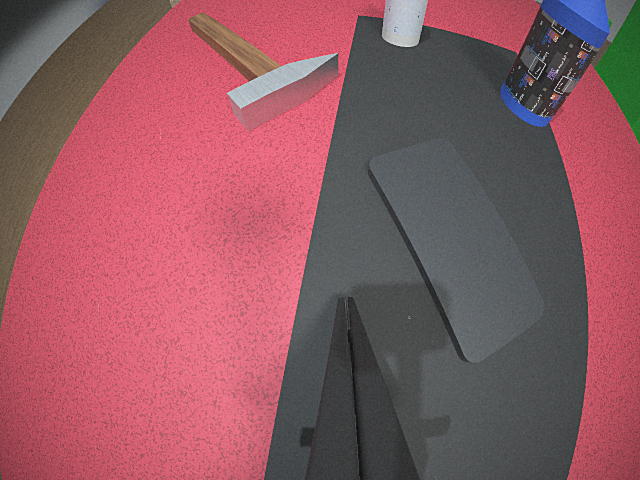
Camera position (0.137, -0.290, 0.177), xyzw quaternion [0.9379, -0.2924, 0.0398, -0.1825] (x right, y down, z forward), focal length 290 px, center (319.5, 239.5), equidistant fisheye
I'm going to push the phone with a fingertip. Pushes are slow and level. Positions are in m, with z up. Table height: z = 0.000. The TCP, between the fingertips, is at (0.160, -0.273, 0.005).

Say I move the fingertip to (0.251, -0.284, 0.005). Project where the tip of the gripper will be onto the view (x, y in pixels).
(461, 236)

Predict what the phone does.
It slides along with almost no turn.

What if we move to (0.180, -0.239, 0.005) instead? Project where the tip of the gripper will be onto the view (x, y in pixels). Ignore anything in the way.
(339, 242)
